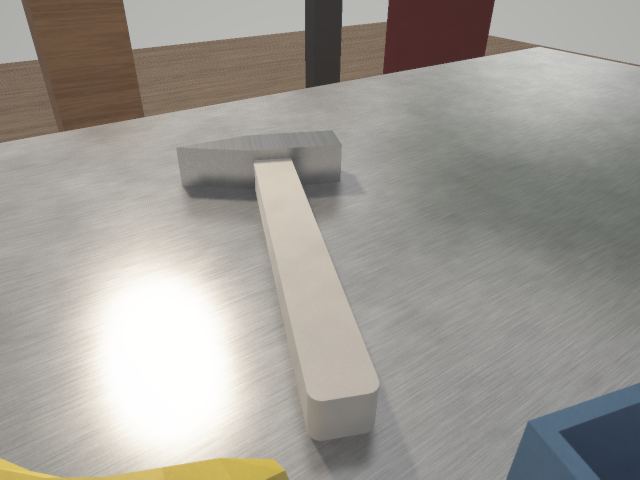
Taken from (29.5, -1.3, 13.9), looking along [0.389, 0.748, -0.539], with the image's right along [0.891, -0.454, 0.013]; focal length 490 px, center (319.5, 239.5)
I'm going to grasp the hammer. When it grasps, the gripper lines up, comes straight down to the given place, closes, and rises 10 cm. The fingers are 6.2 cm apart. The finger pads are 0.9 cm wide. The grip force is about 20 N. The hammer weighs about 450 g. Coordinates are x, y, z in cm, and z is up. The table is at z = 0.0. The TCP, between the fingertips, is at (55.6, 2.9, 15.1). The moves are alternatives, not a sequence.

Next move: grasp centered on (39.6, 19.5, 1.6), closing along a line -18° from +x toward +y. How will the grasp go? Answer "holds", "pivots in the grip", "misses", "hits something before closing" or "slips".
pivots in the grip

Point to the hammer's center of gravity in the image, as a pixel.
(277, 167)

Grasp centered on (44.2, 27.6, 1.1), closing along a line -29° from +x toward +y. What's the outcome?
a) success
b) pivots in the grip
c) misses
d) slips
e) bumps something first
c
